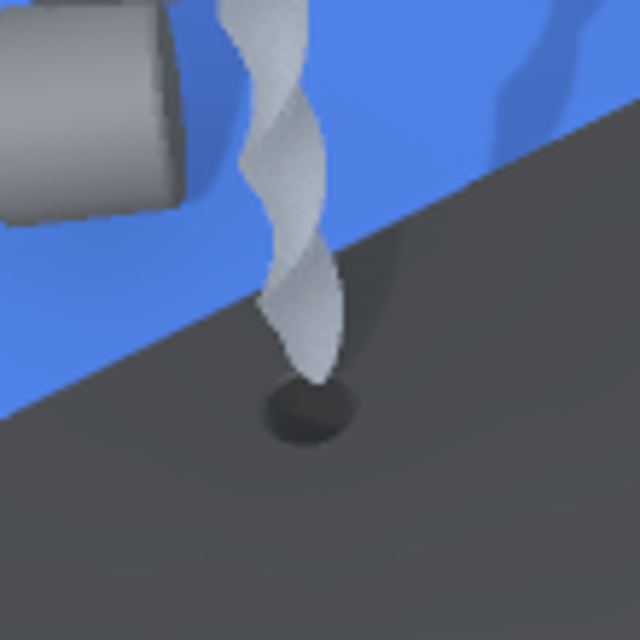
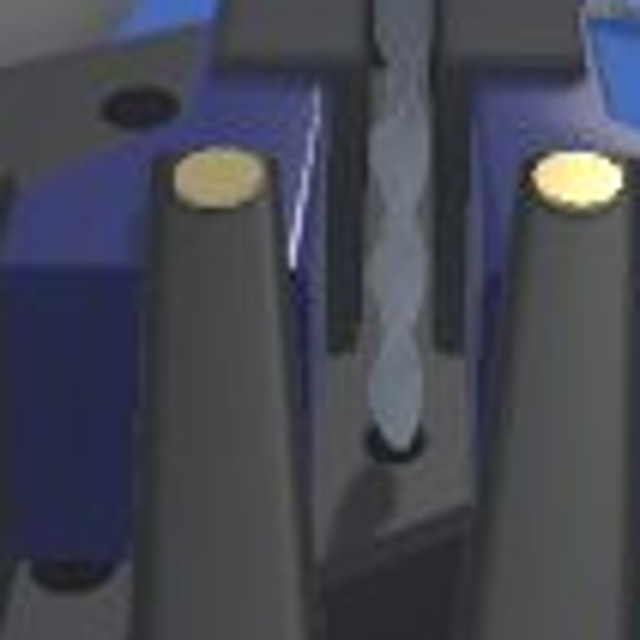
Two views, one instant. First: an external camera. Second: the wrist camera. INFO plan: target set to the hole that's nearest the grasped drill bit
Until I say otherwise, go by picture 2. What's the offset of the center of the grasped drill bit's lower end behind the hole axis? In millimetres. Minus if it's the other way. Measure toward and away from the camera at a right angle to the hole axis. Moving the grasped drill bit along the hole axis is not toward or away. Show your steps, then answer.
Picture 2: lower end at [393, 431], hole at [394, 440]
Picture 1: lower end at [307, 353], hole at [309, 405]
Let g be the gap along the axis, d the offset away from picture 2's camera, and s the offset to the right in picture 2
s ≈ -0.1 mm
In picture 2 it looks 0.7 mm out along the axis: 0.75 g + 0.66 d = 0.7
In picture 1 it looks 2.9 mm out along the axis: 0.62 g - 0.77 d + 0.16 s = 2.9
Solving: g = 2.5 mm, d = -1.8 mm
Answer: -1.8

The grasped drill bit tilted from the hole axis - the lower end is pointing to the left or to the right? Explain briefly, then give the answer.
Lower end at [393, 431]
30 mm back along its center line: [400, 125]
If it were straight, that would be at [413, 124]
The difference has a component of 13.4 px to the left
At about 12.68 px/mm, that's 13.4 / 12.68 = 1.1 mm
Its rear end leans asin(1.1 / 30) = 2° that way, so its lower end points to the right
Answer: right

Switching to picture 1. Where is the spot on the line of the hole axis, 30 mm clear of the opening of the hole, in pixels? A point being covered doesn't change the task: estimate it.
[240, 46]

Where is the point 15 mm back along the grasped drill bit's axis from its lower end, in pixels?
[284, 178]

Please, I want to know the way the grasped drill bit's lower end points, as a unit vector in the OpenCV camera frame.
[0.02, 0.72, 0.69]

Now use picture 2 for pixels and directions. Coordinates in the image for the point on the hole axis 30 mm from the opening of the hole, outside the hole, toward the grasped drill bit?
[414, 139]

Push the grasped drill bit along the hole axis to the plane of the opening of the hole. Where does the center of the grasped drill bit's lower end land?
[392, 455]

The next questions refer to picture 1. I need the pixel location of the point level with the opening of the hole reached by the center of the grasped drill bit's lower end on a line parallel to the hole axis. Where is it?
[312, 381]

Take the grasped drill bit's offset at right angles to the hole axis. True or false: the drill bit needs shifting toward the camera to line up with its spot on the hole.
True

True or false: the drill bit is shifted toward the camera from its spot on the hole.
False
